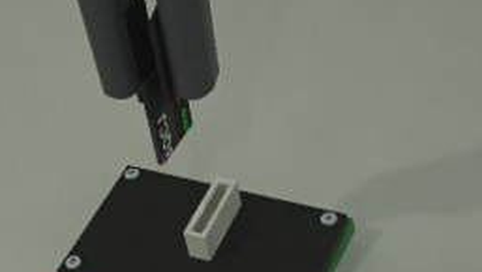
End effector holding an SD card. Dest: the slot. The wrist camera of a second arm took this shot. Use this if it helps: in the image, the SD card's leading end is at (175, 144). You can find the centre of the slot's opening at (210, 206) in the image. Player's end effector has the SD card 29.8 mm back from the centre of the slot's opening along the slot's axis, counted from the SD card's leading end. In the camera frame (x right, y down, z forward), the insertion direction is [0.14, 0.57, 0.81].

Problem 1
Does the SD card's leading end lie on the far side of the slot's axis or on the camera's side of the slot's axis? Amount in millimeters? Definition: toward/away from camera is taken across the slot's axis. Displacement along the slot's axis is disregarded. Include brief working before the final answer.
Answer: Leading end at (175, 144), slot at (210, 206)
Gap along the axis ≈ 29.8 mm
Pushed straight in, it lands at (190, 201)
Its miss has a component of 9.6 px away from the camera
Scale that way ≈ 1.86 px/mm
Offset = 9.6 / 1.86 = 5.2 mm
So: far side, 5.2 mm
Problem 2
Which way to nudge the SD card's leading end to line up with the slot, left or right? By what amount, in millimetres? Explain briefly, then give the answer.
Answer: Leading end at (175, 144), slot at (210, 206)
Gap along the axis ≈ 29.8 mm
Pushed straight in, it lands at (190, 201)
Its miss has a component of 18.8 px left
Scale that way ≈ 2.56 px/mm
Offset = 18.8 / 2.56 = 7.3 mm
So: right, 7.3 mm
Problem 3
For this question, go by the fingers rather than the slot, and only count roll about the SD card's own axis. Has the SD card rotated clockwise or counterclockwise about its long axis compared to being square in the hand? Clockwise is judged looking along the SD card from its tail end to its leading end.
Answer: clockwise
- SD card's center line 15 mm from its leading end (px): (168, 109)
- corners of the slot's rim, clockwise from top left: (219, 181), (229, 183), (201, 232), (191, 229)
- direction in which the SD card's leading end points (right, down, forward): [0.12, 0.62, 0.77]
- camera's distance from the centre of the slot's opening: 29.9 cm
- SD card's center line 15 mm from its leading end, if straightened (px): (167, 111)
